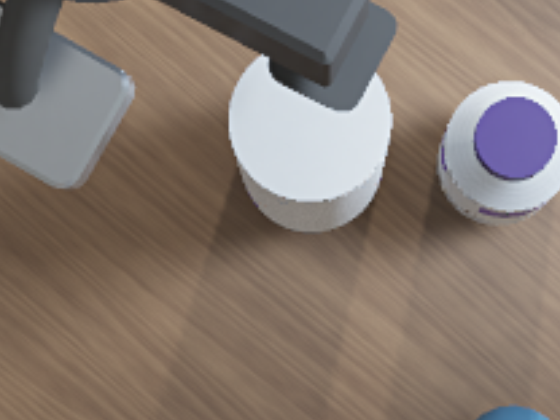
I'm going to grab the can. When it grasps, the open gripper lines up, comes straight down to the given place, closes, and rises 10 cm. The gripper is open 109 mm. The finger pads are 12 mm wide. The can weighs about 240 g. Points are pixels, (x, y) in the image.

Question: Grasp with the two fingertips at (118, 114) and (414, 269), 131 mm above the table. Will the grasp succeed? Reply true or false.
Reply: false
